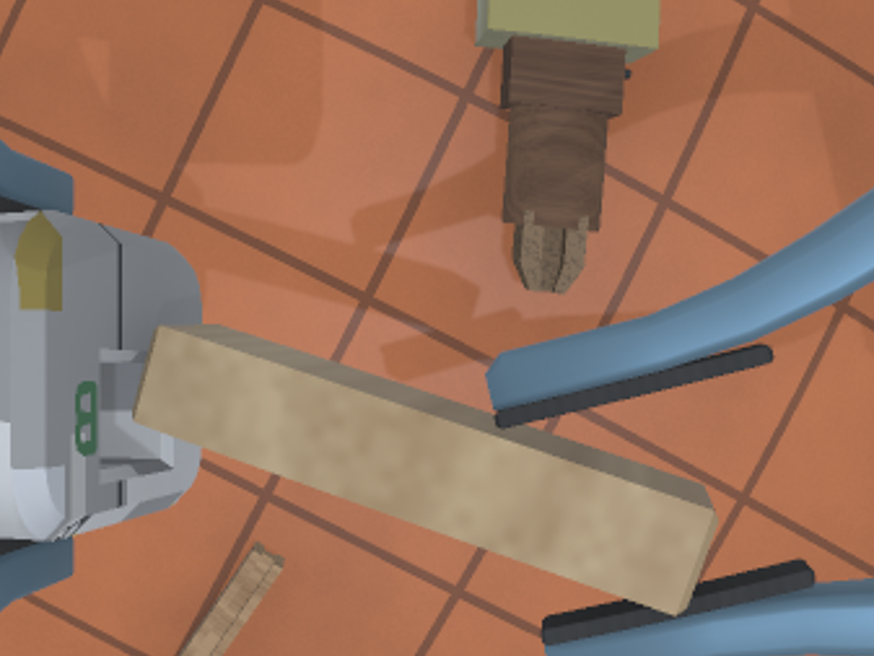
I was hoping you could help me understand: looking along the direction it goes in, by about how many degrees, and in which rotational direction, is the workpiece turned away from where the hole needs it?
3° counterclockwise
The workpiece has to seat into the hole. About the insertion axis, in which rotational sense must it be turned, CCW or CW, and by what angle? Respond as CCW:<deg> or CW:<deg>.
CW:3
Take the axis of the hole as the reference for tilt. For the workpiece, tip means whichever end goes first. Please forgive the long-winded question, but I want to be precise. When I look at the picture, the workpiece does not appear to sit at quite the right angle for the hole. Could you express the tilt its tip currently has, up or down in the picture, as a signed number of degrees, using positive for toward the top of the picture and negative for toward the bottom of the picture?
+18°
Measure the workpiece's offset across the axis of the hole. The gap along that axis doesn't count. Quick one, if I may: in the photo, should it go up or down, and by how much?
Down, 5.2 mm
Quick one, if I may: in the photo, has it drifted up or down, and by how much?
Up, 5.2 mm
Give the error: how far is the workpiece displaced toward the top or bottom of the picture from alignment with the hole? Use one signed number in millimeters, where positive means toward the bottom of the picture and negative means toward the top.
-5.2 mm
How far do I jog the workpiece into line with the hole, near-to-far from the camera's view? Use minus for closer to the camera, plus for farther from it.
-4.1 mm
